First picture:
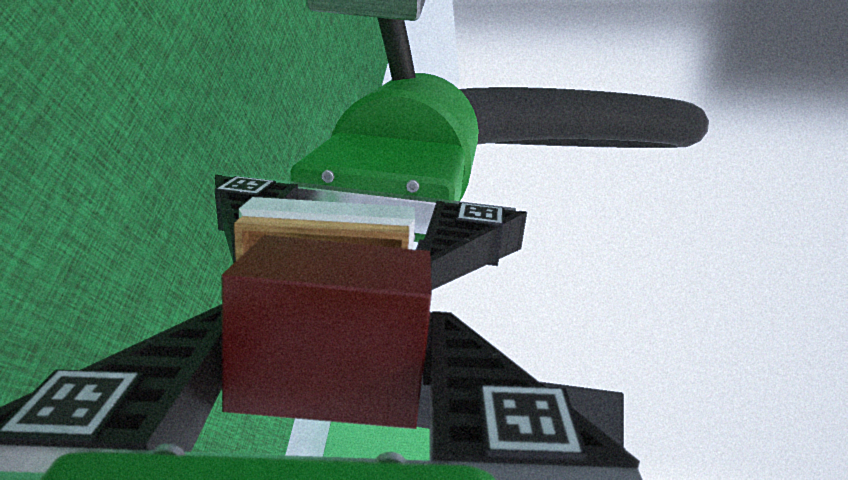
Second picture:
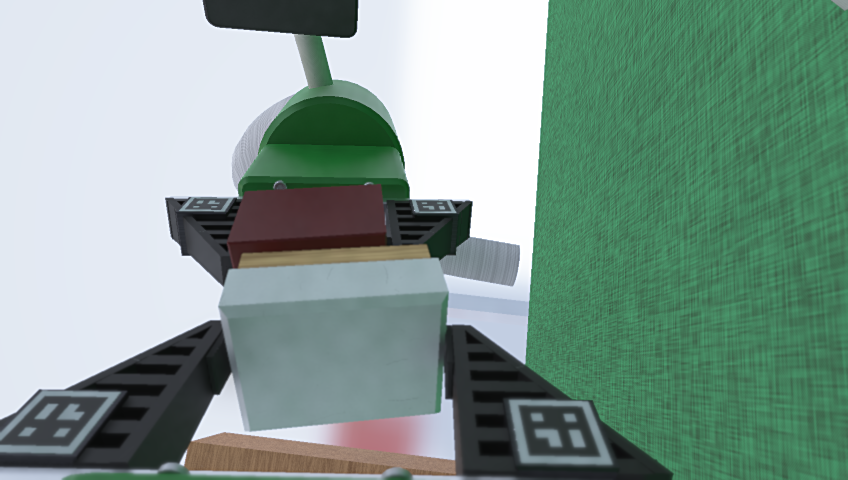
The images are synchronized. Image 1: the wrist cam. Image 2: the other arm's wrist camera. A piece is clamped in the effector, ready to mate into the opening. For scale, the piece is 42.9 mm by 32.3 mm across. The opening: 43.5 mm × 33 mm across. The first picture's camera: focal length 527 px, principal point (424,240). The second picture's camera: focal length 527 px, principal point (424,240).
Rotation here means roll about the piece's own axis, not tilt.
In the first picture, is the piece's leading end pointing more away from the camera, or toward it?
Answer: Away

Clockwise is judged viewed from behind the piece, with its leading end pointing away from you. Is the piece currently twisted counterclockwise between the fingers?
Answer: No
